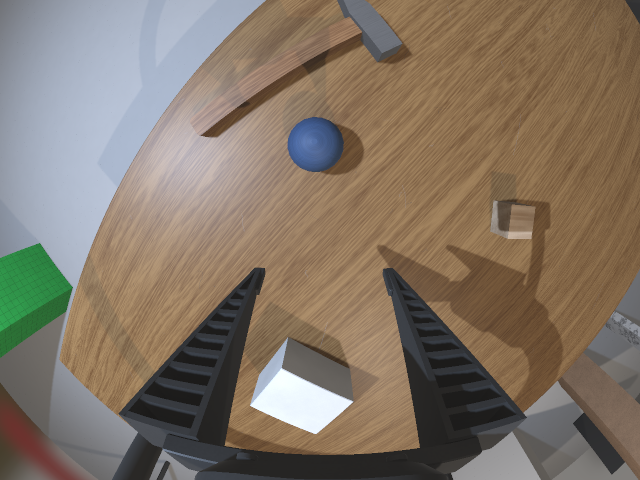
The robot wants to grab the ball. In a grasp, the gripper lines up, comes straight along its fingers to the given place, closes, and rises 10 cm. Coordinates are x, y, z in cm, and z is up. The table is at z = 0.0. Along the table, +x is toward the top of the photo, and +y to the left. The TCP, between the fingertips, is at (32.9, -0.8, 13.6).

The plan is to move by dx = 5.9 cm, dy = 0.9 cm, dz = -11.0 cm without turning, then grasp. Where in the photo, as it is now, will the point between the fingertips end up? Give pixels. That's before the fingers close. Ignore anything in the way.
(313, 164)

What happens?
It slips out as the fingers close.

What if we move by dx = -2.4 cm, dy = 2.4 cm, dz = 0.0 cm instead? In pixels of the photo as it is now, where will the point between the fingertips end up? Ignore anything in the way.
(282, 310)

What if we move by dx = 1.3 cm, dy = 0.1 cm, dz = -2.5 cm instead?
(322, 236)
